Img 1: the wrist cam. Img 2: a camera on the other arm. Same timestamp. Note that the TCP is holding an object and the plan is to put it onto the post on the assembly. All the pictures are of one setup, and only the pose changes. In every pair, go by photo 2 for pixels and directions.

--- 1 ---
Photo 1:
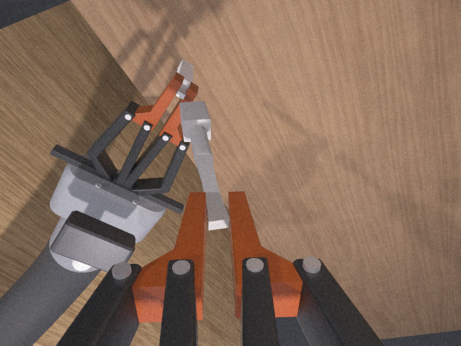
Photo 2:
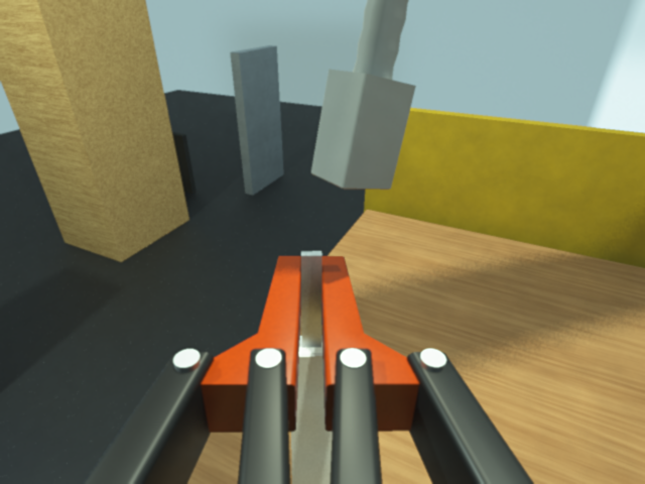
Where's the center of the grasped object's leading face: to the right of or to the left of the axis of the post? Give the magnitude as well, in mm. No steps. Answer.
10 mm right
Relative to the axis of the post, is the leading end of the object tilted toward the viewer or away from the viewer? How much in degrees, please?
3° away
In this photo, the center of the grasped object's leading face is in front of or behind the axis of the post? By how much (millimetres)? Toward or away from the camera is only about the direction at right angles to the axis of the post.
1 mm behind
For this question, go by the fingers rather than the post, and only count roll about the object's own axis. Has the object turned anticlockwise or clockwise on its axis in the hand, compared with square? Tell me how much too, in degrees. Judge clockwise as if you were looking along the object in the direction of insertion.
1° clockwise
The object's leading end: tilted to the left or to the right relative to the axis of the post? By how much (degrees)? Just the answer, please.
10° left
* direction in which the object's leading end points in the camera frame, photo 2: [-0.18, 0.92, 0.35]

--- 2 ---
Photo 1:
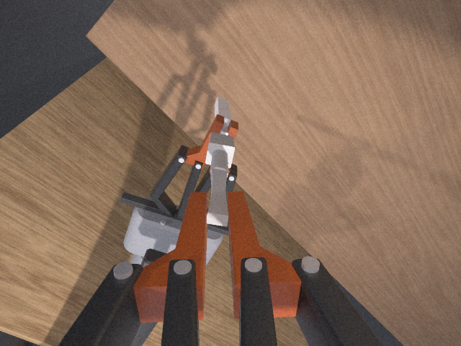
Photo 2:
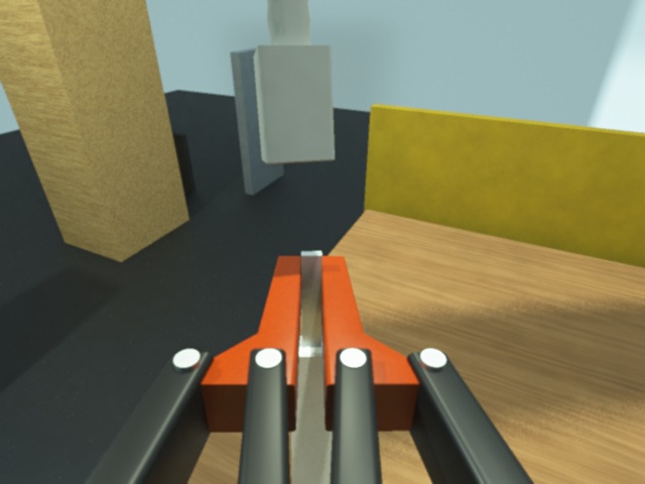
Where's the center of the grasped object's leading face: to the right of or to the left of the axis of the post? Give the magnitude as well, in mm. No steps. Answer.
4 mm left
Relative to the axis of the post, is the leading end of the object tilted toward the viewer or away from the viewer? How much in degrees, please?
3° toward
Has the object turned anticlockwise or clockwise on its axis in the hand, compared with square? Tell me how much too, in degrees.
11° clockwise
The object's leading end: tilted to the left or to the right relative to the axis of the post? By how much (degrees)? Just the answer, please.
3° right
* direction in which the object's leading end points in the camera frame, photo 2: [0.04, 0.96, 0.27]

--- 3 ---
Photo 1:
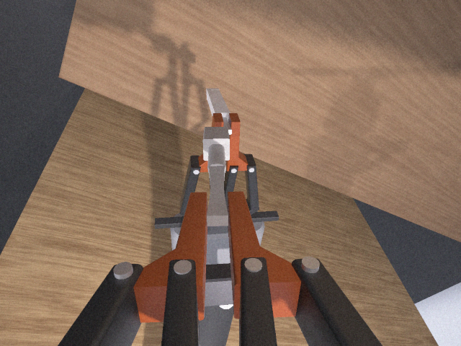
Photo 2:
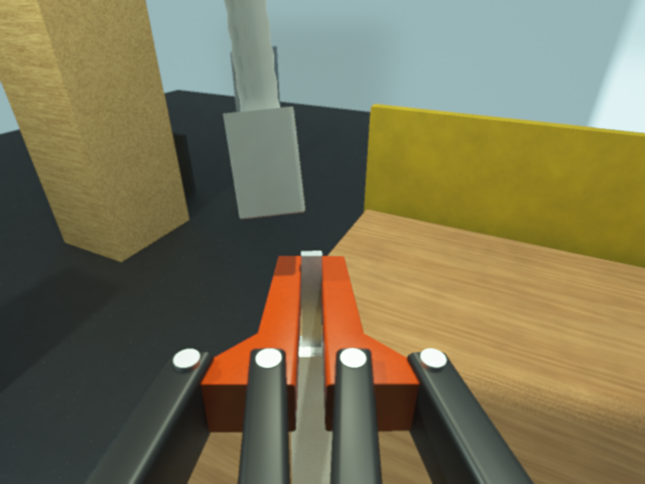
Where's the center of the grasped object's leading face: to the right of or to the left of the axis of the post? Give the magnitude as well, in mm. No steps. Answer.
10 mm left
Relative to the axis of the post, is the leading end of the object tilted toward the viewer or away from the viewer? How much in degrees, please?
4° toward
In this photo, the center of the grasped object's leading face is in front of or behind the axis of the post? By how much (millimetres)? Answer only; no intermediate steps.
2 mm behind
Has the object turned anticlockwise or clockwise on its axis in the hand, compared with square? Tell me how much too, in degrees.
0°
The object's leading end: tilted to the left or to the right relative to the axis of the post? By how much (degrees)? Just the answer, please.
6° right
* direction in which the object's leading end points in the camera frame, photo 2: [0.10, 0.96, 0.25]

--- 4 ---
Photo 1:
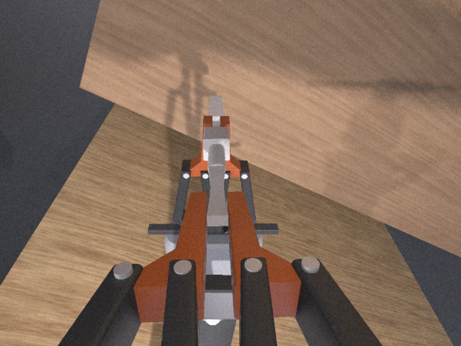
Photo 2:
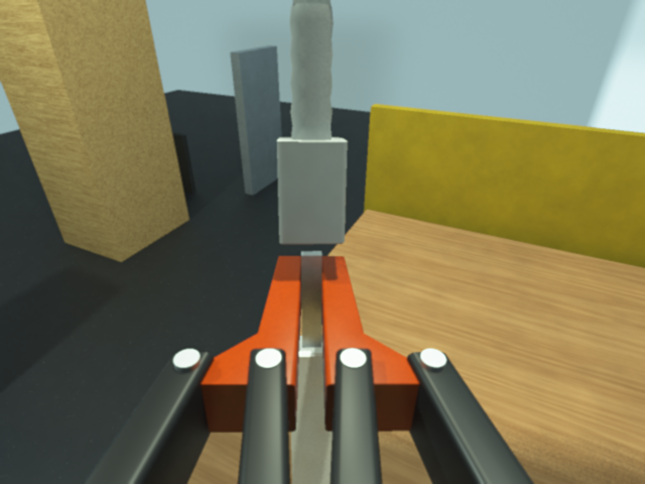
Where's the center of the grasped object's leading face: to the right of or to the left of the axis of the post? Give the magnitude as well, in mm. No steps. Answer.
0 mm
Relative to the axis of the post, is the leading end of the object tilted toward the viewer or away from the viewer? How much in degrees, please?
0°
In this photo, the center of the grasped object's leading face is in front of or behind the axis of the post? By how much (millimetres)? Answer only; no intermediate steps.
0 mm
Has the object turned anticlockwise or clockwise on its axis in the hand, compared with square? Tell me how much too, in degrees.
0°
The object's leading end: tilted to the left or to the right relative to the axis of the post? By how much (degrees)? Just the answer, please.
0°
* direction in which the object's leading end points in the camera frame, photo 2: [-0.01, 0.95, 0.31]

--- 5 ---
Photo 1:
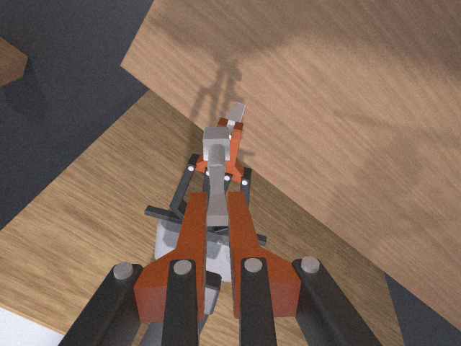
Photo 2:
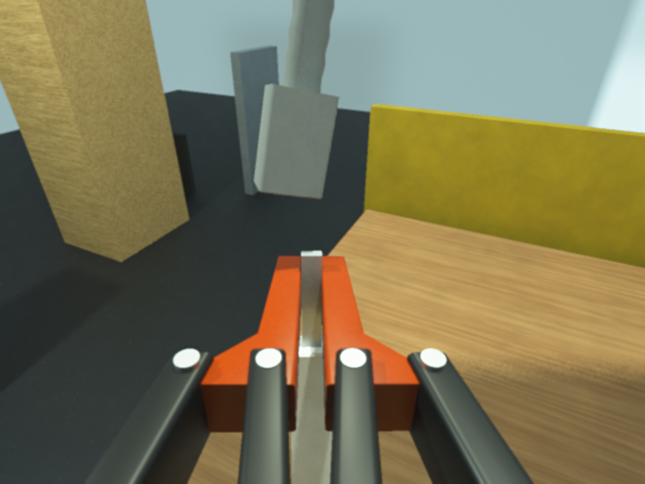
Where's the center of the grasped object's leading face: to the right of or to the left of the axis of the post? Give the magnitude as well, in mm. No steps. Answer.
6 mm left
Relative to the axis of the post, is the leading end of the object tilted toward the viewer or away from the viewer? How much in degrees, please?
0°
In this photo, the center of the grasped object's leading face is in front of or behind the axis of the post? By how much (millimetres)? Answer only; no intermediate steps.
4 mm behind
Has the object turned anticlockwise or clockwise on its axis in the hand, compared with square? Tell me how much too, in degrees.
0°
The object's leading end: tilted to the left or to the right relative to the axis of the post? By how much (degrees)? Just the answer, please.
9° left
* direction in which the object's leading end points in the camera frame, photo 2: [-0.17, 0.94, 0.30]
